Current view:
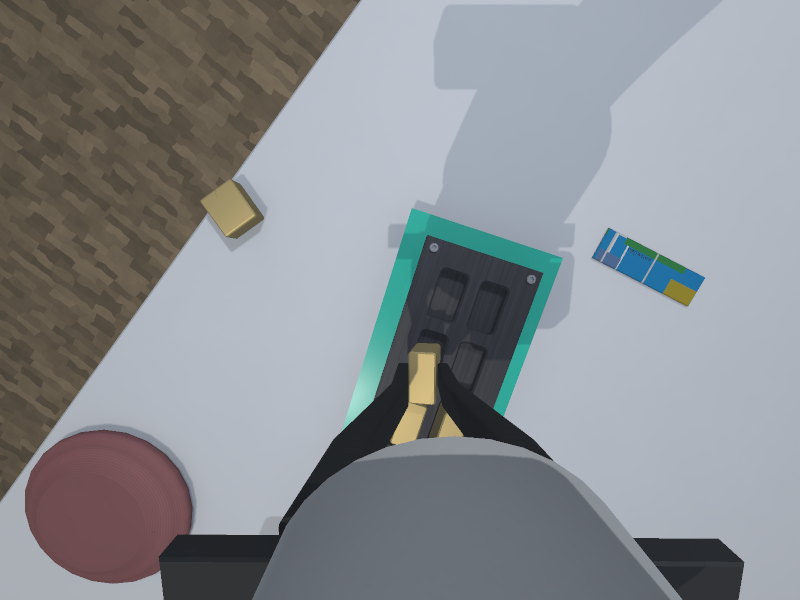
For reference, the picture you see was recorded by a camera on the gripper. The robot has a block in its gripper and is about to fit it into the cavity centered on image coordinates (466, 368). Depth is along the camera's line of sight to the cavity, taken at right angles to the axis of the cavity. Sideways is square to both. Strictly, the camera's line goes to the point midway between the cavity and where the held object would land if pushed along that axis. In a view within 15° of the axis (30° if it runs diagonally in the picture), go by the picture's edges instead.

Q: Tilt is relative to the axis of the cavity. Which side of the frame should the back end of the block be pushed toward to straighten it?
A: Right

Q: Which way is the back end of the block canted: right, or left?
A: It's canted left.

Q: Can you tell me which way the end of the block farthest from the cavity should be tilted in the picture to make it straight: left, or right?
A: Right

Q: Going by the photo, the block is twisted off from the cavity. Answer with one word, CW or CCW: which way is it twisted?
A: CCW

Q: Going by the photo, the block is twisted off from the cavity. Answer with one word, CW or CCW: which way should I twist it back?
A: CW

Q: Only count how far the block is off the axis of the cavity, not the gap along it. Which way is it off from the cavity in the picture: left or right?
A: Left

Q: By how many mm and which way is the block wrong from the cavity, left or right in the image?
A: 20 mm left

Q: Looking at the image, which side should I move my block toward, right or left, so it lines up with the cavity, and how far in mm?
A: Right, 20 mm

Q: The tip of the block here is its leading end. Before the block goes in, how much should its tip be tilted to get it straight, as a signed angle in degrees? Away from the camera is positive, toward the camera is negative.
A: -5.0°

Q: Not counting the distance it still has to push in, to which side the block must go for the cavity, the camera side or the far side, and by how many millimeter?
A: To the far side, 12 mm.

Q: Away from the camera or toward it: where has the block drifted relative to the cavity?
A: Toward it
